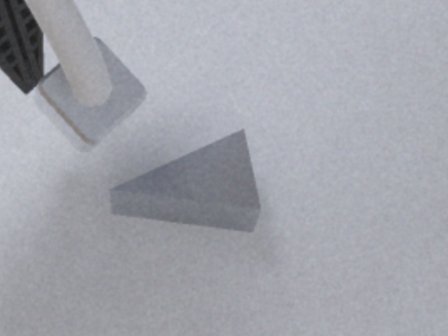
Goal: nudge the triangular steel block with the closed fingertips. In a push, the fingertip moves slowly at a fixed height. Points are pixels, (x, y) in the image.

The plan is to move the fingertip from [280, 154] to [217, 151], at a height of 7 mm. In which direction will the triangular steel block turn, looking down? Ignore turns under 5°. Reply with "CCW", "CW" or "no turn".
CCW
